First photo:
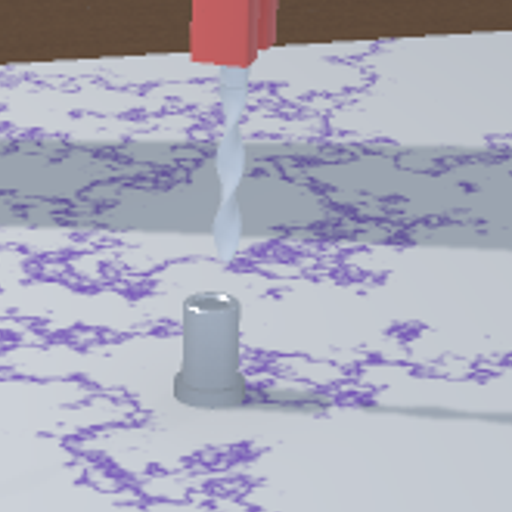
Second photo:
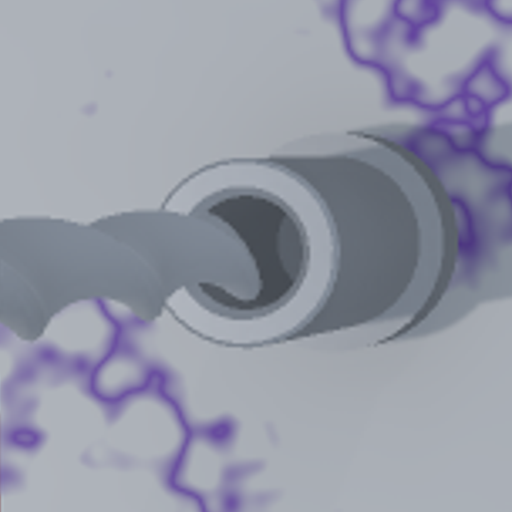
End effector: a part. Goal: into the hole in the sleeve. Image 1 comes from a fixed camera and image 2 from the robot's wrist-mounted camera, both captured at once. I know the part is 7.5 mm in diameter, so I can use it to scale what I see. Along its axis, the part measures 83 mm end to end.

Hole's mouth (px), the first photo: (211, 301)
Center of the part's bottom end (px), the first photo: (225, 257)
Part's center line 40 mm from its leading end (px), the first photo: (232, 107)
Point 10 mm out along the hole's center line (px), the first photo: (212, 265)
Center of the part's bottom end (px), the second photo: (226, 256)
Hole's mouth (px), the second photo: (242, 253)
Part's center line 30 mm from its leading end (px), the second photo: (56, 276)
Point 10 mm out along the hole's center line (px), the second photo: (193, 258)
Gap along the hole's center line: 12.6 mm
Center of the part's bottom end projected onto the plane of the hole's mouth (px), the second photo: (285, 249)
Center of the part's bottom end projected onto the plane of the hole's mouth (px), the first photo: (224, 303)

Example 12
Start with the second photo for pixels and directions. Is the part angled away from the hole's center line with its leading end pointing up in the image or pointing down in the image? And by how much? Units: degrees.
0°

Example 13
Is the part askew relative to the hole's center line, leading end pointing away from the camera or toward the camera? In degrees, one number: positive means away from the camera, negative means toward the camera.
1

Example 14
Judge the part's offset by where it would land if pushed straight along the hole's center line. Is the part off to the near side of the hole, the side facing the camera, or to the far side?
near

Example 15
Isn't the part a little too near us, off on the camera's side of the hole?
Yes
